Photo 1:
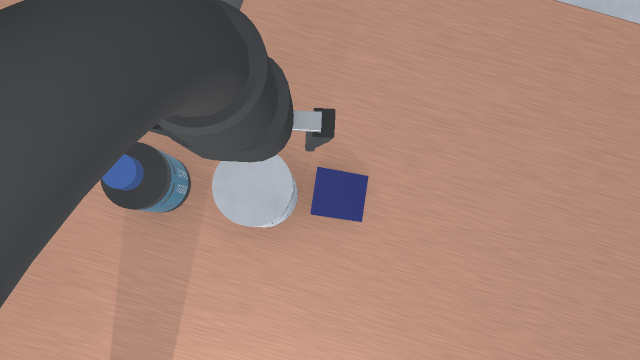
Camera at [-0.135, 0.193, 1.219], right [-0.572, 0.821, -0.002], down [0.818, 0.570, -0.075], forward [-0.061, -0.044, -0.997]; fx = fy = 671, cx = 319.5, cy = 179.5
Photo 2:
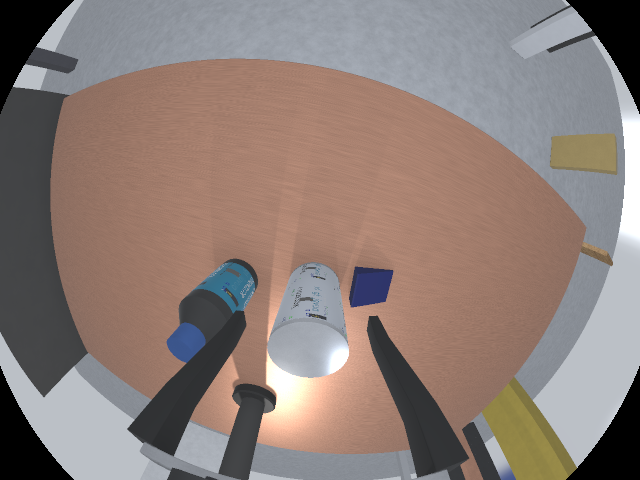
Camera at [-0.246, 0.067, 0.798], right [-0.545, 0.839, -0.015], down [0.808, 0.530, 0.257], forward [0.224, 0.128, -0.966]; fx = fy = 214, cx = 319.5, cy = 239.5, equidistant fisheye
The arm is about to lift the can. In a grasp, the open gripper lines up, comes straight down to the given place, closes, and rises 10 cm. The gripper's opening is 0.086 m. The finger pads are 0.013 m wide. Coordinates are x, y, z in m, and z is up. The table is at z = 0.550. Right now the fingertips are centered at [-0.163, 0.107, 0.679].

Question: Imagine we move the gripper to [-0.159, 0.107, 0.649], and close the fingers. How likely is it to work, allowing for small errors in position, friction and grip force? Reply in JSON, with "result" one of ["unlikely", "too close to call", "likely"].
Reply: {"result": "unlikely"}
